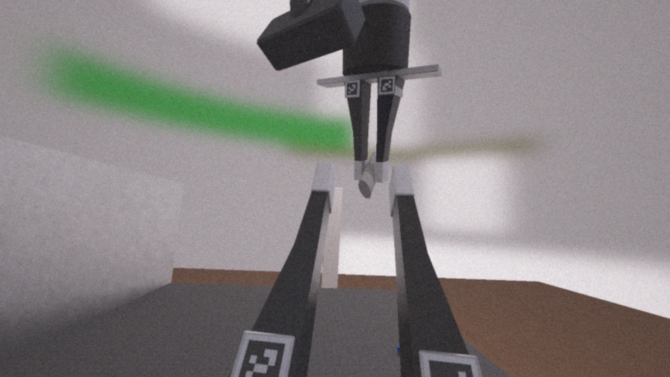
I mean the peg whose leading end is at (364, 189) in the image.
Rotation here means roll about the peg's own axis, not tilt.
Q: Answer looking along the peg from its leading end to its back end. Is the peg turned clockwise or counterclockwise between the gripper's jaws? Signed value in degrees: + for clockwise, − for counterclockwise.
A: -15

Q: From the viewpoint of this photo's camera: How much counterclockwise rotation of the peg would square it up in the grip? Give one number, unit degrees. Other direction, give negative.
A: -15

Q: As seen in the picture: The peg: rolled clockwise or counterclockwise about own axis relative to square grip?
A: Counterclockwise

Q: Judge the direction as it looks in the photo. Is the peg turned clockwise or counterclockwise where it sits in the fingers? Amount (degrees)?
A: 15° counterclockwise
